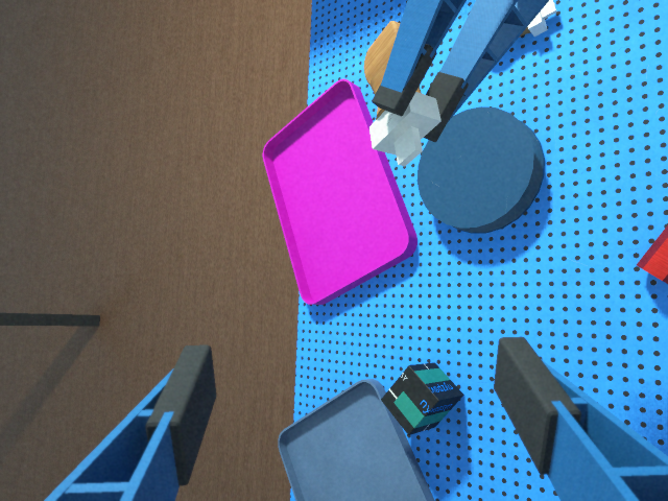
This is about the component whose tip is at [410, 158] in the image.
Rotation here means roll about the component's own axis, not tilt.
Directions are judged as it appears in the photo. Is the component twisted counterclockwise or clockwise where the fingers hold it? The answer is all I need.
counterclockwise
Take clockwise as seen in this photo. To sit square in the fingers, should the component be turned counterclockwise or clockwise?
clockwise
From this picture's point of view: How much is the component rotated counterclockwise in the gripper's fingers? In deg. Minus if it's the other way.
18.9
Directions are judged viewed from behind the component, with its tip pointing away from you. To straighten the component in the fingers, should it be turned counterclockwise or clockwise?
counterclockwise
